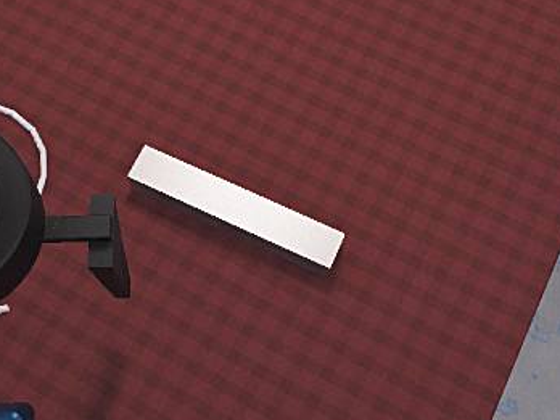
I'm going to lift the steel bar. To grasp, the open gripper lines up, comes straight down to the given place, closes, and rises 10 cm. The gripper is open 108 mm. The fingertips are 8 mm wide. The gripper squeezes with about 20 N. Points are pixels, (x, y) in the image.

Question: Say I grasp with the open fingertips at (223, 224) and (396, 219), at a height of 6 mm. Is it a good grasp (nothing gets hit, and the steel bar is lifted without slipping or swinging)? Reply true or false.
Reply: false
